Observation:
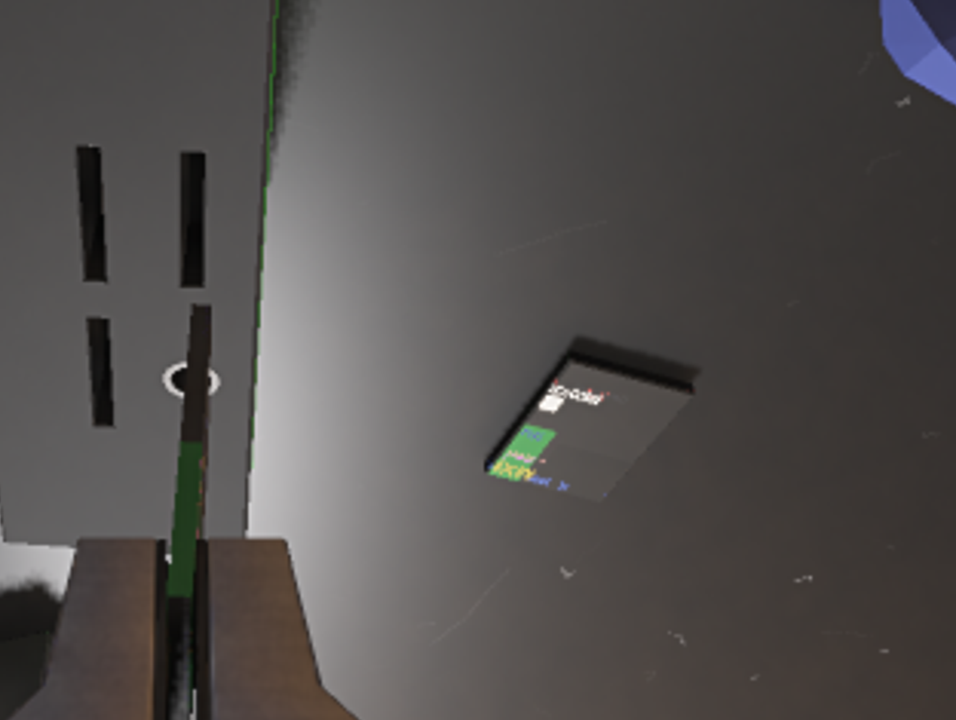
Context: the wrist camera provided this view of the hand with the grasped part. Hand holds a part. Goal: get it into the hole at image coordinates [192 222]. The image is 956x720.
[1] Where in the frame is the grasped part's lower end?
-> x=200, y=380
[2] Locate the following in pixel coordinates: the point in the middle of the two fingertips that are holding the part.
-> x=181, y=608
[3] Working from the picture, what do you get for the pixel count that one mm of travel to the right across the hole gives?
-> 7.4
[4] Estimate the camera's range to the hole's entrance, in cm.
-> 16.6 cm
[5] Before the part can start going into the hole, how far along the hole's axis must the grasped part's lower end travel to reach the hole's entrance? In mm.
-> 32.0 mm
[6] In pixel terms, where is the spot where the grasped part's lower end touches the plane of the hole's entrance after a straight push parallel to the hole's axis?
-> x=216, y=181
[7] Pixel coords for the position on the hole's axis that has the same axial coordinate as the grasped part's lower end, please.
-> x=172, y=423
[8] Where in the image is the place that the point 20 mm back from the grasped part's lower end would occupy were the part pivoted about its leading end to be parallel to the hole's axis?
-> x=186, y=551
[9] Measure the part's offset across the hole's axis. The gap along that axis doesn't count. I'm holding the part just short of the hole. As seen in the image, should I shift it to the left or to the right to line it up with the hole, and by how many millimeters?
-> To the left, 2.7 mm
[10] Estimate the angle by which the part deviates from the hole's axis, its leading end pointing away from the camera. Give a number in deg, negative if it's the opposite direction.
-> 2
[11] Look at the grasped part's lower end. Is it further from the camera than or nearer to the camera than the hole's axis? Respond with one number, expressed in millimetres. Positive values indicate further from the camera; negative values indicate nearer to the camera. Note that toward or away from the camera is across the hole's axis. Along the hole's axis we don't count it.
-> -8.0
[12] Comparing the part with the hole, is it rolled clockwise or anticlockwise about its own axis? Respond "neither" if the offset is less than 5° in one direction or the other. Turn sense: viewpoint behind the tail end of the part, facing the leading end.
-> neither
